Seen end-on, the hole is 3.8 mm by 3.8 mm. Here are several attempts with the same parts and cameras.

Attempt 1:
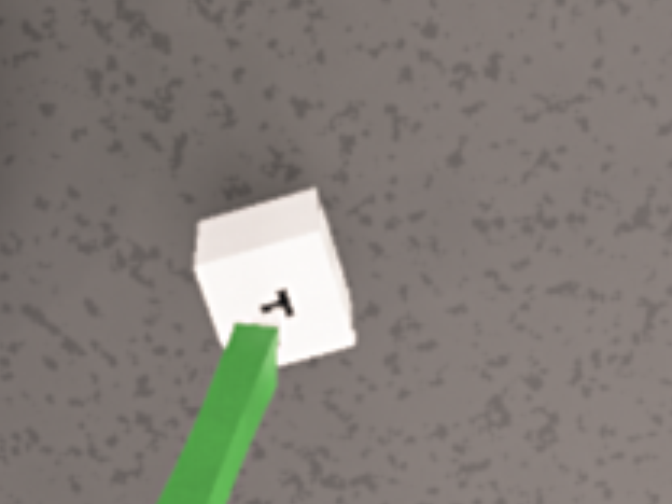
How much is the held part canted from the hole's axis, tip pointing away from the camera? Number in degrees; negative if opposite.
6
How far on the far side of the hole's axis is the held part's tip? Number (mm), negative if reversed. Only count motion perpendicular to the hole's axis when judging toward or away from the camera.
1.0
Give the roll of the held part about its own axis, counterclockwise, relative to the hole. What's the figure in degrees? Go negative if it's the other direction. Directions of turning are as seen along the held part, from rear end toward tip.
-20
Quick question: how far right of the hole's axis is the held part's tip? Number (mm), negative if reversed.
-0.8
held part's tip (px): [268, 322]

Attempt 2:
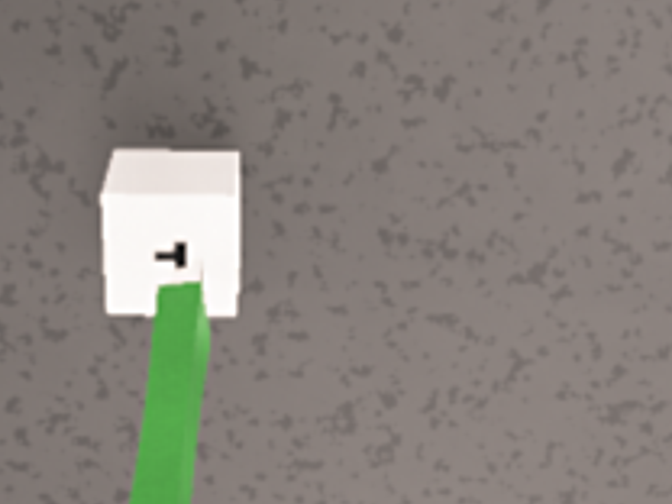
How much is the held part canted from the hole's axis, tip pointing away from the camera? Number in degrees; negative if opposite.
2
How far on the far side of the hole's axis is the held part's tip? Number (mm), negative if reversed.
0.8
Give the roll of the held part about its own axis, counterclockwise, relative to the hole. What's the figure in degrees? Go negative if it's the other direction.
6
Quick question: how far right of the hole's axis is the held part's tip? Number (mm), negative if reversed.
2.3
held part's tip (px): [188, 272]

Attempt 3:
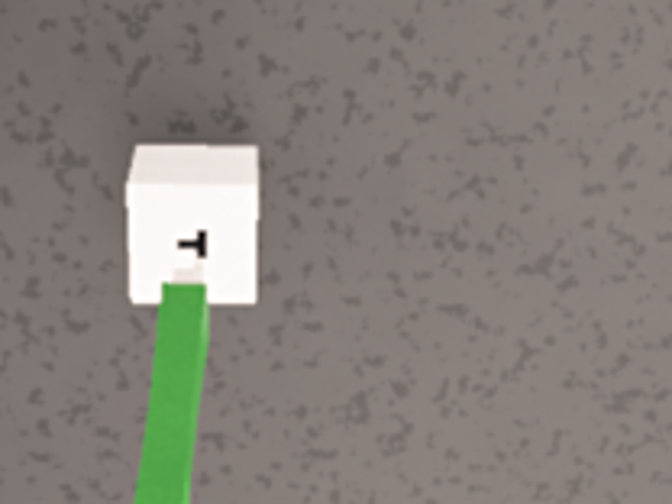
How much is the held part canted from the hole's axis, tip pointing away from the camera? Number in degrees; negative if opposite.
0
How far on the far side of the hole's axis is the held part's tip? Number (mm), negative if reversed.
0.0
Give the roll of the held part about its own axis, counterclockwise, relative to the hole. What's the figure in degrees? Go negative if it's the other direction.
0
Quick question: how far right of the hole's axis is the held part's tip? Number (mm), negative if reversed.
0.0
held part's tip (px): [189, 272]
